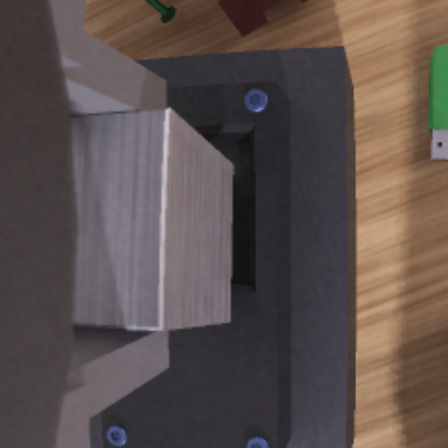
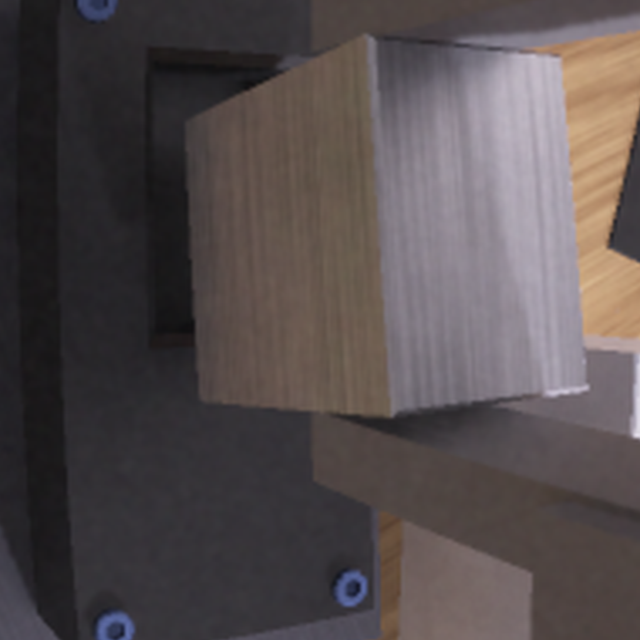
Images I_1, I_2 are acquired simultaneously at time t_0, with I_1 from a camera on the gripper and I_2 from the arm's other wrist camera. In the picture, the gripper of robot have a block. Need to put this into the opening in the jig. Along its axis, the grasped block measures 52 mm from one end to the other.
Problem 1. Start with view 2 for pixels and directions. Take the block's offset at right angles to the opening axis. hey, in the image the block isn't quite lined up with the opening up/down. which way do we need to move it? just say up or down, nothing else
up
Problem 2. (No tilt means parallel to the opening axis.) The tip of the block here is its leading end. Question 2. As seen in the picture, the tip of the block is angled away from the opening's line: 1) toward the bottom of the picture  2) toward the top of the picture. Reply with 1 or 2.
1
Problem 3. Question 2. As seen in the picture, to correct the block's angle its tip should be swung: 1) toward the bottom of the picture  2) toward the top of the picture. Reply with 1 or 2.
2
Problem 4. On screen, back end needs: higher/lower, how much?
Lower, 5°
